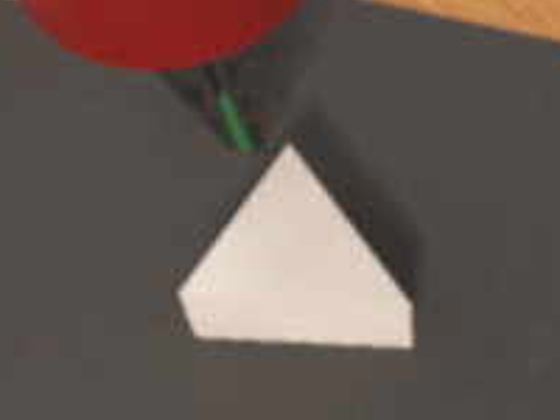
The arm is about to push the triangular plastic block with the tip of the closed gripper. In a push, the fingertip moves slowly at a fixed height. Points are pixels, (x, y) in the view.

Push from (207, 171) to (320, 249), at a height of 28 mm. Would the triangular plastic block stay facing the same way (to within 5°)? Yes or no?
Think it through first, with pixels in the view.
In the view, it goes mostly right.
The center of mass is at (297, 267). Projected to the push's height, it's at (293, 250).
The push's line passes above the center of mass.
Pushing right, above the center of mass, turns it clockwise.
Answer: No
